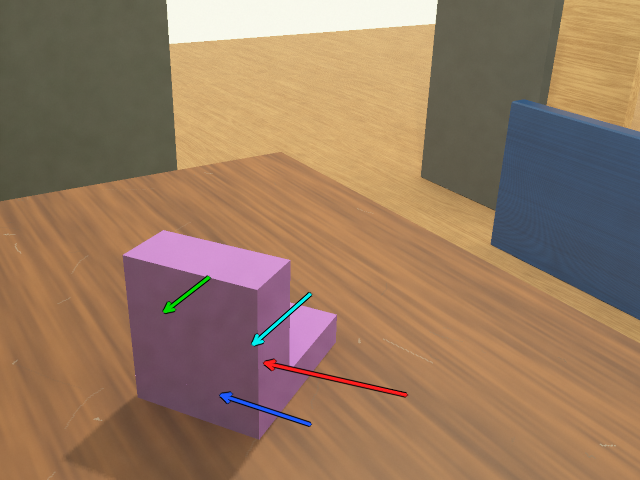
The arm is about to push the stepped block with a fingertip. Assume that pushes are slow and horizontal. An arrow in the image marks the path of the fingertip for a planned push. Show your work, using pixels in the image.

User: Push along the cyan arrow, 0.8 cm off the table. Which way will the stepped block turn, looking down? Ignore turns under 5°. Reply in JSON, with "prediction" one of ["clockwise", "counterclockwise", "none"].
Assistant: Center of mass: [226, 334]
Path: [309, 294] to [253, 343]
Looking along the push, its line passes 0.1 cm right of the center of mass.
That leaves almost no lever to turn it.
Answer: {"prediction": "none"}
